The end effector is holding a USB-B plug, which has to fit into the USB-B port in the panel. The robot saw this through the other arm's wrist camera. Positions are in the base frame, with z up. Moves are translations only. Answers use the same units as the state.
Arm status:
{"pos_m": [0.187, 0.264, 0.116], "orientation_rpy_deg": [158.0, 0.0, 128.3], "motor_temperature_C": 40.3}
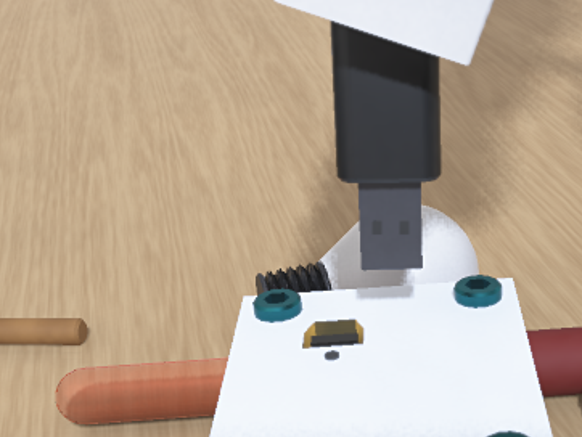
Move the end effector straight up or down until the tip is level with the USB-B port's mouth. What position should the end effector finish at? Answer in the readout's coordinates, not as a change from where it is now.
[0.187, 0.264, 0.106]
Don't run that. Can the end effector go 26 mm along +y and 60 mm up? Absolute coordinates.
[0.187, 0.290, 0.176]
